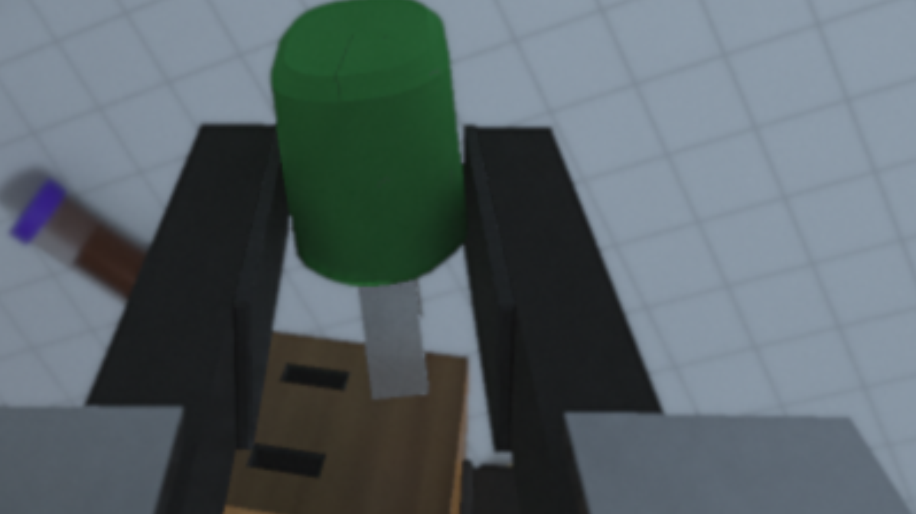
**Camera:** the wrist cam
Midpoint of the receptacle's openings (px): (301, 416)
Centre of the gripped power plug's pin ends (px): (399, 354)
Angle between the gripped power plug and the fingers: 89°
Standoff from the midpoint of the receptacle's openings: 3.8 mm
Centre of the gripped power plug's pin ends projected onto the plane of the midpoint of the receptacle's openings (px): (399, 382)
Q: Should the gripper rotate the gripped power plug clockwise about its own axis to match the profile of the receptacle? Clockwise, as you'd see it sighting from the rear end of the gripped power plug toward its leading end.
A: Yes
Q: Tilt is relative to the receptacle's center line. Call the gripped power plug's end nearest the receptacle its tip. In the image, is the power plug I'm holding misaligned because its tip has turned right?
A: Yes
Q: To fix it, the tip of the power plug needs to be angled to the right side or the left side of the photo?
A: It needs to be angled to the left side.
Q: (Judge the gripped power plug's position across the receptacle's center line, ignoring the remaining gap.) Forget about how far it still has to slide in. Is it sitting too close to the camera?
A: No
